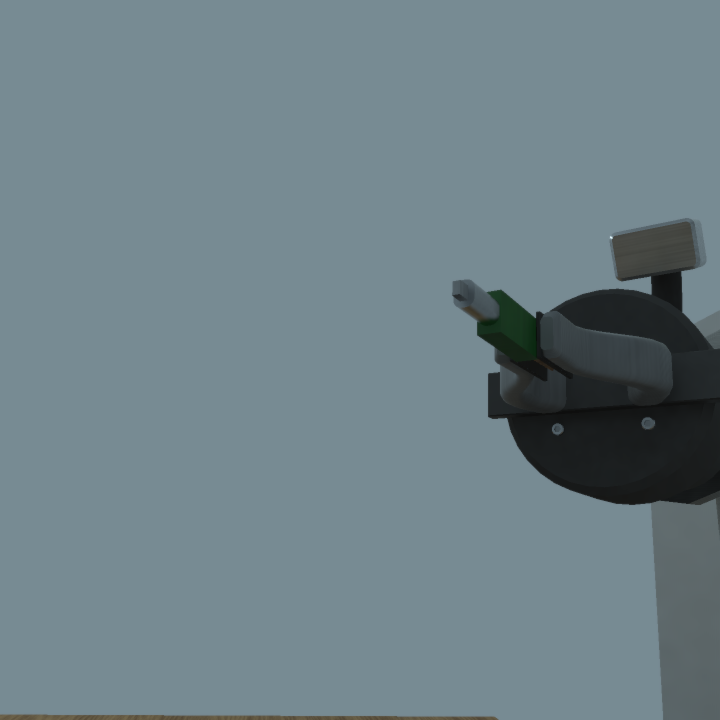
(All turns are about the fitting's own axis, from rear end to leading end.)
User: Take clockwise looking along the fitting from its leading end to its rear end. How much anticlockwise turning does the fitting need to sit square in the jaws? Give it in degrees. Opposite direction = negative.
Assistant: 0.0
